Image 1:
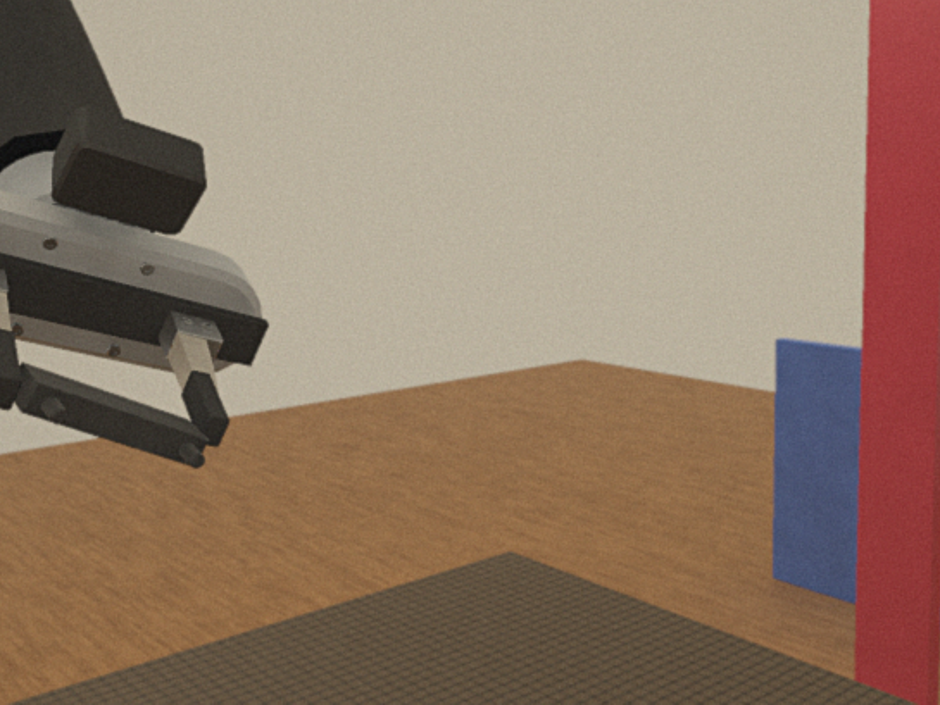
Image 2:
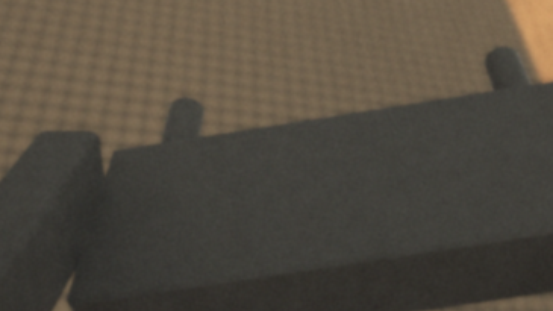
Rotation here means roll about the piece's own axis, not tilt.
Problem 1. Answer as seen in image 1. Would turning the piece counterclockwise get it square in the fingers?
yes
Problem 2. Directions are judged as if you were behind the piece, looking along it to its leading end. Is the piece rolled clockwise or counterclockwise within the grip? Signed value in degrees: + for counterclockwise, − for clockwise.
9
